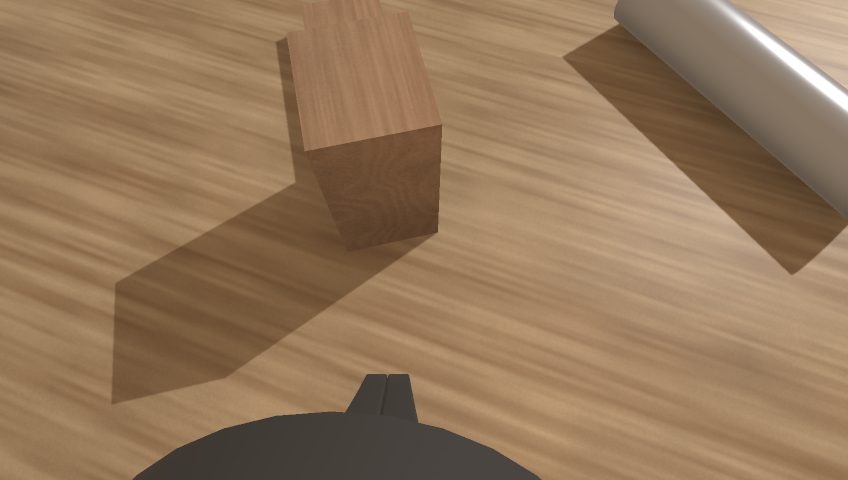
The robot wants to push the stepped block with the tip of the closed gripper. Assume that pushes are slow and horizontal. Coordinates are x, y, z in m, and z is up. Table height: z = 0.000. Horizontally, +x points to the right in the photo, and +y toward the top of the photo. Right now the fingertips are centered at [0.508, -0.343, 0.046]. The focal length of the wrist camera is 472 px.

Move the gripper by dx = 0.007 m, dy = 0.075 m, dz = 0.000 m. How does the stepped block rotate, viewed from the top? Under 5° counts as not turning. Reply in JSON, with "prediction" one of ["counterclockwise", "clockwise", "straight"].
{"prediction": "counterclockwise"}

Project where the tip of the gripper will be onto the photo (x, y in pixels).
[417, 130]

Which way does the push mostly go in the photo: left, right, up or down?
up
